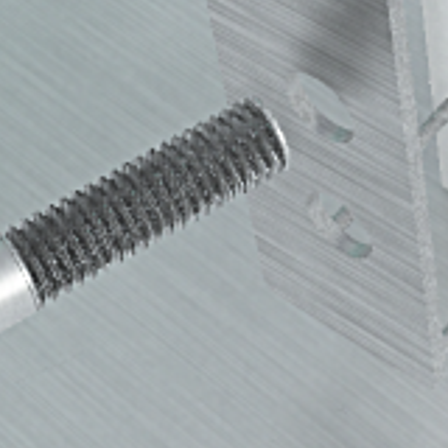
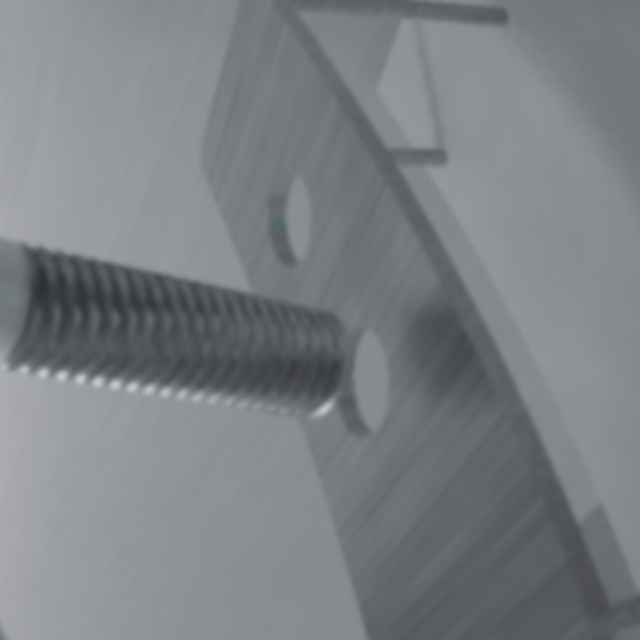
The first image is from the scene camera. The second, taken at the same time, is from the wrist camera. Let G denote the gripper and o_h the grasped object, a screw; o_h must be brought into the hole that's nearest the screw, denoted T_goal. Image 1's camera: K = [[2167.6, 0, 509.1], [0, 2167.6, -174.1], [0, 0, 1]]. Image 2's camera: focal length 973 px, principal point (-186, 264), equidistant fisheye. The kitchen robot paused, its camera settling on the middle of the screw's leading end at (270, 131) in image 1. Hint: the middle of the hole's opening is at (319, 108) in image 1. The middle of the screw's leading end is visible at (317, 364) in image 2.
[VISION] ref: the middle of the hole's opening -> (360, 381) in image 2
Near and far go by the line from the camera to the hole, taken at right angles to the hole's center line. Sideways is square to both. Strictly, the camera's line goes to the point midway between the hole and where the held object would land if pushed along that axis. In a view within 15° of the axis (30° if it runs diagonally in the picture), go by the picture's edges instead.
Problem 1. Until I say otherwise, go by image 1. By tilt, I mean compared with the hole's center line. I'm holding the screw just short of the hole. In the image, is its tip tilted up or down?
Down
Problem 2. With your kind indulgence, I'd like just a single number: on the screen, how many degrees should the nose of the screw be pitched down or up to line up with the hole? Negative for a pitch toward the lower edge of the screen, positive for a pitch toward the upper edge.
+15°
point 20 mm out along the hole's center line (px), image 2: (268, 388)
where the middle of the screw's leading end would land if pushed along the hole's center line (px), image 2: (369, 360)
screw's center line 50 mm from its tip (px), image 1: (77, 238)
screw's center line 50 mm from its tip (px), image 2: (83, 319)
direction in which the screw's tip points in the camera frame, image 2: [0.96, 0.19, 0.20]
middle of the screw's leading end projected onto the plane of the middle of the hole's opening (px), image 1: (302, 100)
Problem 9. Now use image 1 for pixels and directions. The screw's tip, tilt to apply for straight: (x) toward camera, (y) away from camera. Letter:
y
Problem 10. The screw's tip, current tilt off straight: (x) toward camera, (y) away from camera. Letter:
x
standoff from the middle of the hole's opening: 11.4 mm
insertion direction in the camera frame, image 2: [1.00, -0.03, -0.02]
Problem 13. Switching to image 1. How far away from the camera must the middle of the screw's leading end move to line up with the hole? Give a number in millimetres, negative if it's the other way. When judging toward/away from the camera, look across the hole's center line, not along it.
-3.5
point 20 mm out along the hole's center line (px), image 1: (263, 163)
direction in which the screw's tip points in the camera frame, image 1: [0.81, -0.42, 0.41]
